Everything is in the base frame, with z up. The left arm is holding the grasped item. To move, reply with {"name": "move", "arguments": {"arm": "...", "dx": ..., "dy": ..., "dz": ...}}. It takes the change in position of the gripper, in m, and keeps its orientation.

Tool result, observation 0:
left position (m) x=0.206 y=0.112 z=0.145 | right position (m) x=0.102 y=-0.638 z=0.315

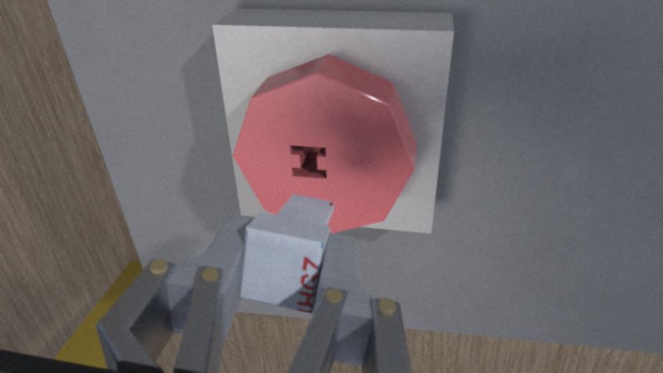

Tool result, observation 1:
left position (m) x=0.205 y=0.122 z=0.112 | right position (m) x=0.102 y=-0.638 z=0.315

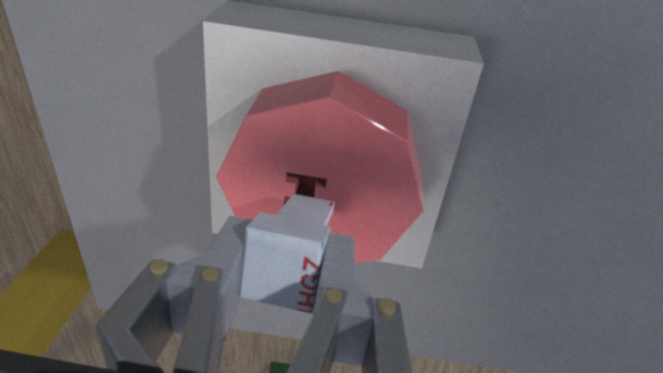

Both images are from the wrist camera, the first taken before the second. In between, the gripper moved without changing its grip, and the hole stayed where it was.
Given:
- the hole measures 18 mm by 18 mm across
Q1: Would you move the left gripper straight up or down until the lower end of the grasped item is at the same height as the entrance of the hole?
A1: {"name": "move", "arguments": {"arm": "left", "dx": 0.000, "dy": 0.000, "dz": -0.014}}
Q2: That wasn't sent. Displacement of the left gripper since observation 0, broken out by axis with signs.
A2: x=-0.001 y=0.010 z=-0.033
